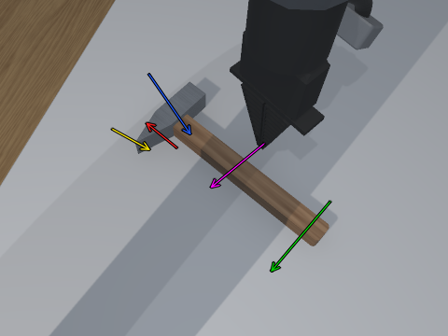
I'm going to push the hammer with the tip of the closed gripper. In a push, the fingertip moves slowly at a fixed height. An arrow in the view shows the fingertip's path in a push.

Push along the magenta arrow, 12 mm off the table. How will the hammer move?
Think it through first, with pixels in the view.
The push goes from (264, 143) to (211, 187).
In the view, it goes mostly left.
The center of mass is at (182, 122).
The push's line passes below the center of mass.
Pushing left, below the center of mass, turns it clockwise.
Answer: It slides, and turns clockwise by about 30° (seen from above).
